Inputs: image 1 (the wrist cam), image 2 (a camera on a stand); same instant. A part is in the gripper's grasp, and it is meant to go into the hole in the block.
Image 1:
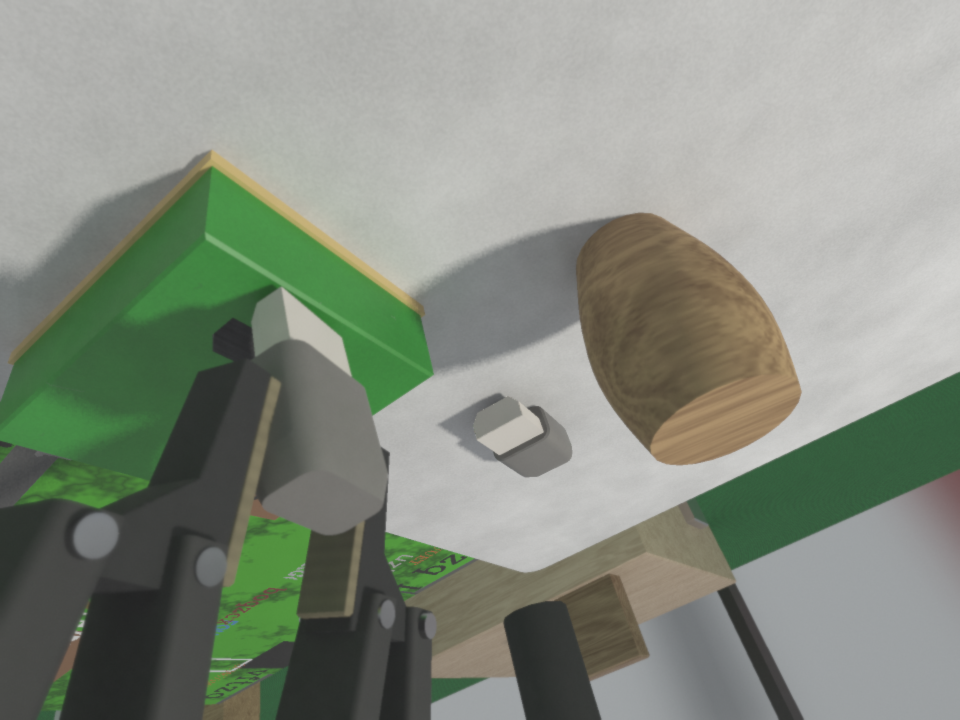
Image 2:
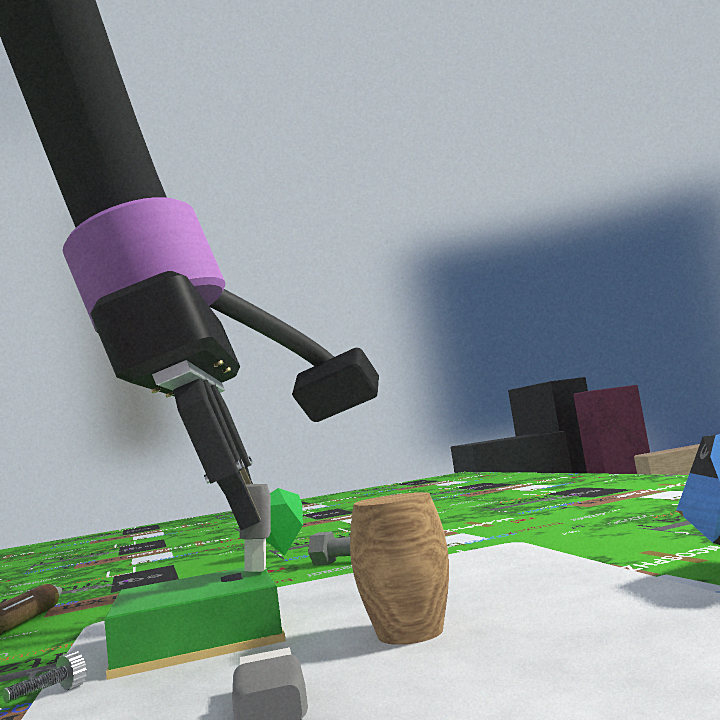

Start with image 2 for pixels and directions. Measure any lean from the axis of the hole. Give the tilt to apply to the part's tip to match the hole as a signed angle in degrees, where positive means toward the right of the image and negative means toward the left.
+6°
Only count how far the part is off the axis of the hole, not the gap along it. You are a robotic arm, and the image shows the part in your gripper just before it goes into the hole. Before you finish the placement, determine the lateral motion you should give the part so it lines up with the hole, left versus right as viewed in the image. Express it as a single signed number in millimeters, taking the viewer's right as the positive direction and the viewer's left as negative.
-12.8 mm
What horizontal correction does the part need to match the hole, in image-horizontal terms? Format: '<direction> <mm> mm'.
left 12.8 mm
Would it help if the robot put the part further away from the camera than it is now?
No
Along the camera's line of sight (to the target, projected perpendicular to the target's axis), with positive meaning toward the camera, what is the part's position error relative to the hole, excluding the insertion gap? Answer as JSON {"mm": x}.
{"mm": -1.5}
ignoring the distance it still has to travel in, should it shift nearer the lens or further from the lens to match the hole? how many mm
nearer the lens, 1.5 mm
